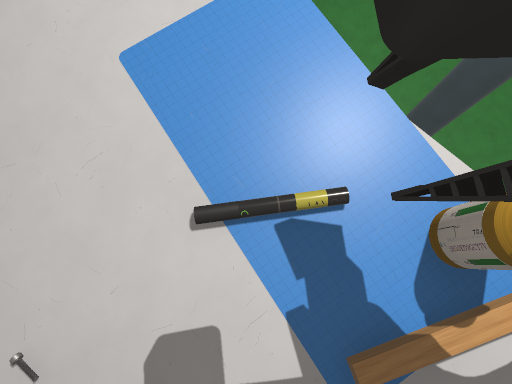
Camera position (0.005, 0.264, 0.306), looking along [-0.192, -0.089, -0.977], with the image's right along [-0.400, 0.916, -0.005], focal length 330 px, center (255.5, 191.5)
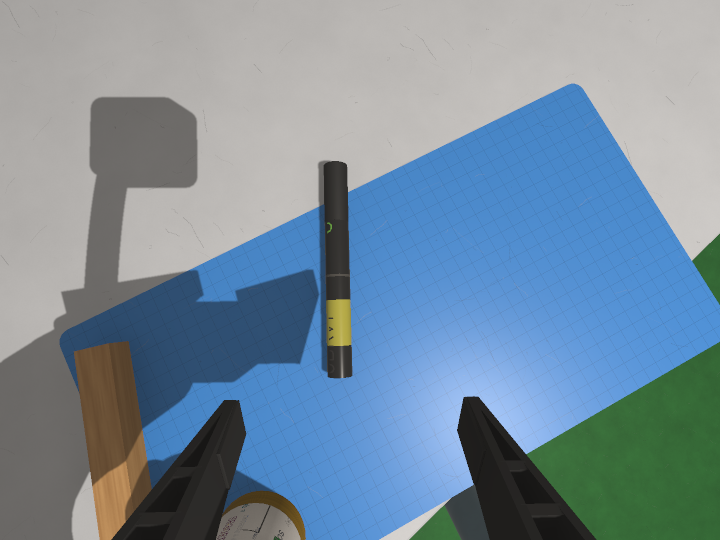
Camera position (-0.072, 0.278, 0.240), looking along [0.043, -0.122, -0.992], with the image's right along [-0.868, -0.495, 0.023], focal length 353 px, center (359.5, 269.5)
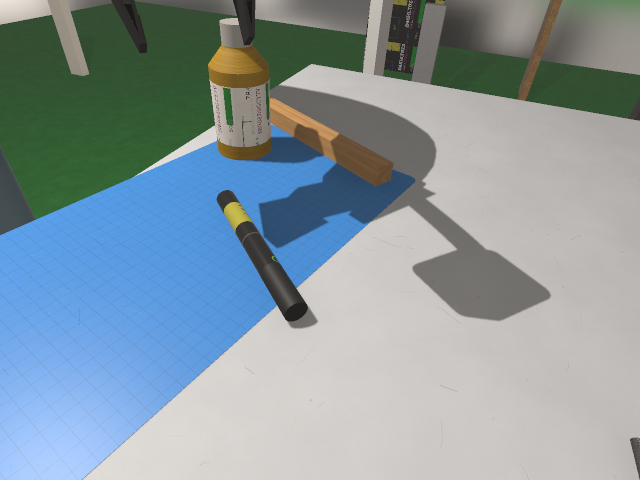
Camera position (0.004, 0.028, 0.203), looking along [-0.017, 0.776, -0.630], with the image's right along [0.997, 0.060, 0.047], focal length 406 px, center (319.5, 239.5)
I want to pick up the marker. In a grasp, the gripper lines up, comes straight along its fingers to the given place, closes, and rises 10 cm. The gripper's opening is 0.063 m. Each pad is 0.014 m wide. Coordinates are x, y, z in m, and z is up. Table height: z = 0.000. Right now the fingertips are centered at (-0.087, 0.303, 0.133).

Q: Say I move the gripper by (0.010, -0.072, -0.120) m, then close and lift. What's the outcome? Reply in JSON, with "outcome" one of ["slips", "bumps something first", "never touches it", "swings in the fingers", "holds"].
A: {"outcome": "bumps something first"}

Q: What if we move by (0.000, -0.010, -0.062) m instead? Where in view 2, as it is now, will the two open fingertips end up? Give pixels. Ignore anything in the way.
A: (295, 358) and (429, 357)

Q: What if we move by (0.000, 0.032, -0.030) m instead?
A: (220, 474) and (394, 470)
